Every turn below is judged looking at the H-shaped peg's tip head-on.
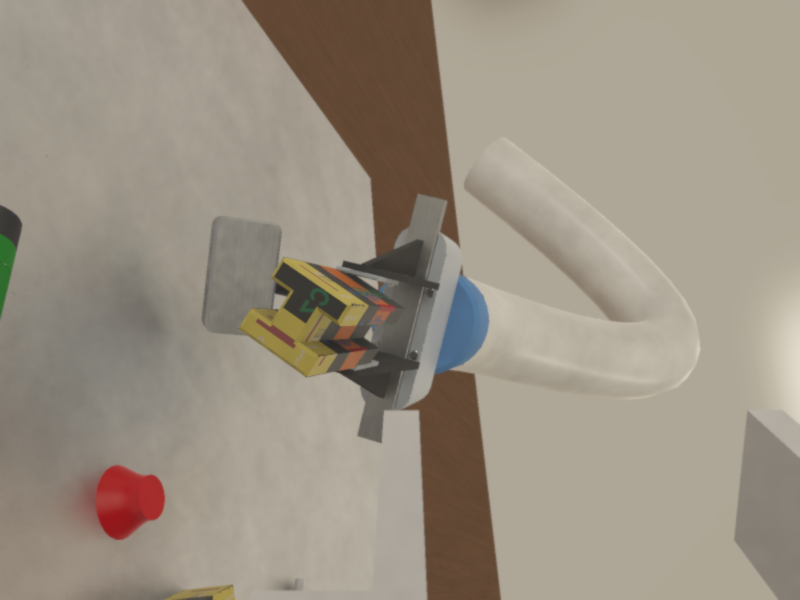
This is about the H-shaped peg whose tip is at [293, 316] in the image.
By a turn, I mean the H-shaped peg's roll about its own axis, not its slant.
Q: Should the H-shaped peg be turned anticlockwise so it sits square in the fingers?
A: Yes

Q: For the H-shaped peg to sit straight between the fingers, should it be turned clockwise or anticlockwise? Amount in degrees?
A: 19° anticlockwise
